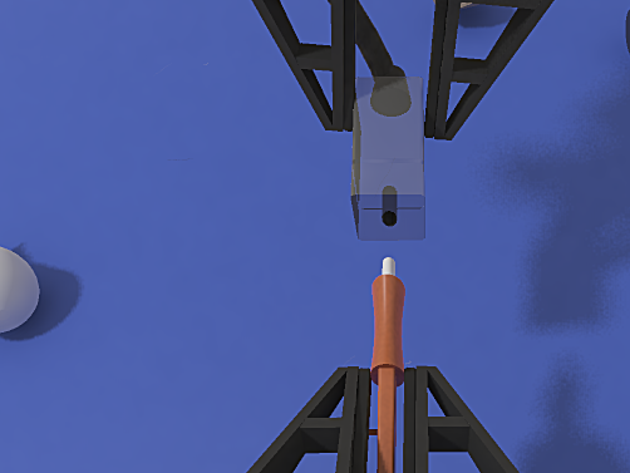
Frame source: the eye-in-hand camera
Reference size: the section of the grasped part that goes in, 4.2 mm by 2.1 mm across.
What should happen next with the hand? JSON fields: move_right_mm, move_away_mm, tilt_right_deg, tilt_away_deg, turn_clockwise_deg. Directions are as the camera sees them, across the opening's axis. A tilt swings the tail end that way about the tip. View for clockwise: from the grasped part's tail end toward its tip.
{"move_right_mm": 0.0, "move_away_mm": 0.0, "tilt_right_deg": 0, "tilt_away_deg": 0, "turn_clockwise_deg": 0}
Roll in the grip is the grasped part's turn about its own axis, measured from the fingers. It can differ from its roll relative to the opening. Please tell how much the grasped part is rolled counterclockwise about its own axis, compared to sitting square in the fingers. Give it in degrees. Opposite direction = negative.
0
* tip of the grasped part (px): (389, 263)
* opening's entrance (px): (389, 218)
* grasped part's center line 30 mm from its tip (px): (387, 444)
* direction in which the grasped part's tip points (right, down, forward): [-0.01, -0.94, 0.34]
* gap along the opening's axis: 8.4 mm
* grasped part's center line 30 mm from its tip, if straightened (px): (387, 444)
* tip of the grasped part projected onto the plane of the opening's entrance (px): (389, 218)
